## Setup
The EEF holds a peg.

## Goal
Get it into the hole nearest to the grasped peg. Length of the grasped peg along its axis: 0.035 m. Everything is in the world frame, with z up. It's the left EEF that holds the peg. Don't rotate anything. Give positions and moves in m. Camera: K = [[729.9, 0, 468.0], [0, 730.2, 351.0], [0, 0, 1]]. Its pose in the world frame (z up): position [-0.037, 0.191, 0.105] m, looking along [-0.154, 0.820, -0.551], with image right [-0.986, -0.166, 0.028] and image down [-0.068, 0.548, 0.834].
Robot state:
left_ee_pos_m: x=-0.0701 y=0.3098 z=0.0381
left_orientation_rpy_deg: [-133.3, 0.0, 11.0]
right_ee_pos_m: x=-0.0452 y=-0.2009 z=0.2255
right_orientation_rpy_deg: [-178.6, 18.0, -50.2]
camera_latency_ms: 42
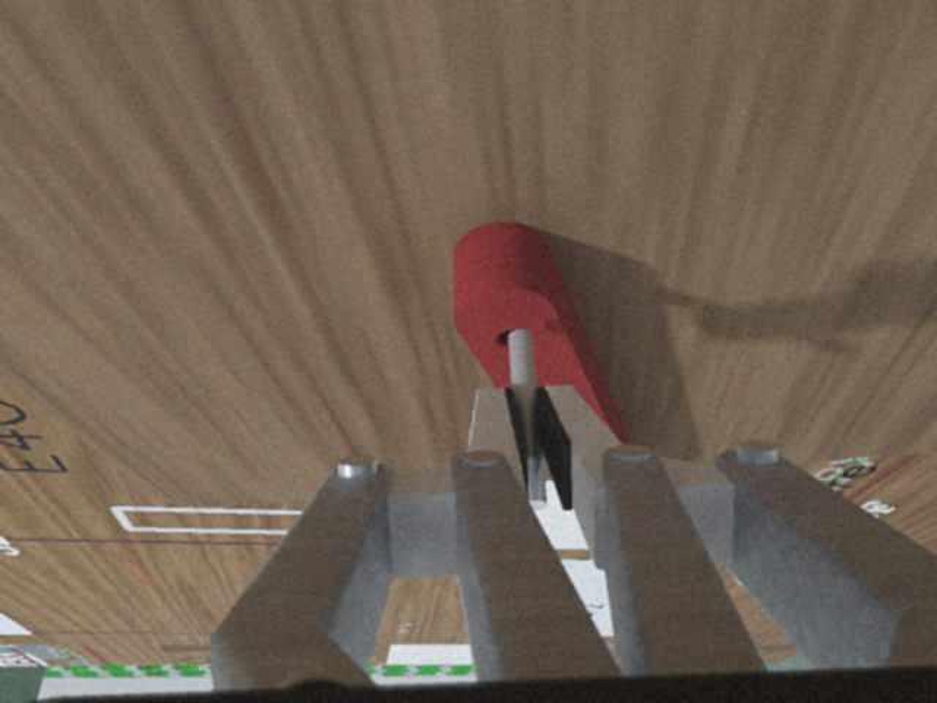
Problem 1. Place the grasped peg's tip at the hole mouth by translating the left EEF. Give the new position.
x=-0.0707 y=0.3187 z=0.0329
